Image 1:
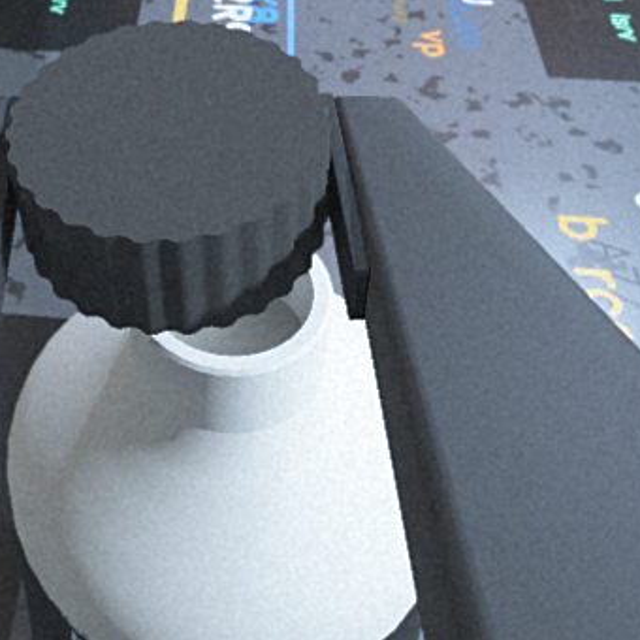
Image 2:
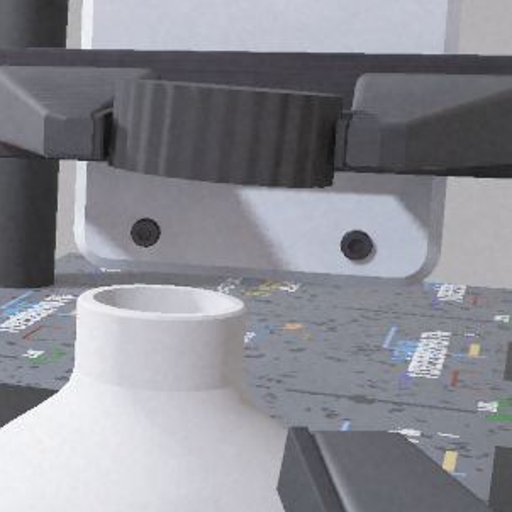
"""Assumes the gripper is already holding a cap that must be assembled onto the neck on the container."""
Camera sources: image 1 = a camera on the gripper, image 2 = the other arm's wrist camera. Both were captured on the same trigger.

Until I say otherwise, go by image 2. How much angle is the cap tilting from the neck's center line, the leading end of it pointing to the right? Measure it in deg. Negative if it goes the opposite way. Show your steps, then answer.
Leading end at (217, 174)
10 mm back along its center line: (226, 96)
If it were straight, that would be at (222, 96)
The difference has a component of 4.9 px to the right
At about 8.17 px/mm, that's 4.9 / 8.17 = 0.6 mm
Its upper end leans asin(0.6 / 10) = 3° that way, so its leading end points to the left
Answer: -3
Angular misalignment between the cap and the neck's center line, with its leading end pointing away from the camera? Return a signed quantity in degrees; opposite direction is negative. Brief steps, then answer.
If it were straight, the cap would be seen about 84° from end-on
It's seen about 86° from end-on
Its upper end leans 86 - 84 = 2° further from the camera, so its leading end points nearer to the camera
Answer: -2
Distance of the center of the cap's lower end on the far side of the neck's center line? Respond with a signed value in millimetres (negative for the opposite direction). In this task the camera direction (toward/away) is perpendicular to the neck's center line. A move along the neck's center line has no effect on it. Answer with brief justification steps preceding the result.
Image 2: leading end at (217, 174), neck at (161, 299)
Image 1: leading end at (174, 207), neck at (229, 286)
Let g be the gap along the axis, d the offset away from image 2's camera, and s the offset to the right in image 2
s ≈ 6.2 mm
In image 2 it looks 16.5 mm out along the axis: 0.98 g + 0.19 d = 16.5
In image 1 it looks 6.7 mm out along the axis: 0.66 g - 0.74 d - 0.14 s = 6.7
Solving: g = 16.0 mm, d = 4.1 mm
Answer: 4.1
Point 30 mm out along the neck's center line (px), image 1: (237, 54)
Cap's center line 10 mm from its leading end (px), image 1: (167, 127)
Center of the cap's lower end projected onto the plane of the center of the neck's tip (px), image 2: (210, 296)
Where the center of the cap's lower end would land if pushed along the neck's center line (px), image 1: (175, 322)
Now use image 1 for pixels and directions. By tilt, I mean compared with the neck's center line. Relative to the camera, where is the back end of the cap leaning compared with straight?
Toward the camera
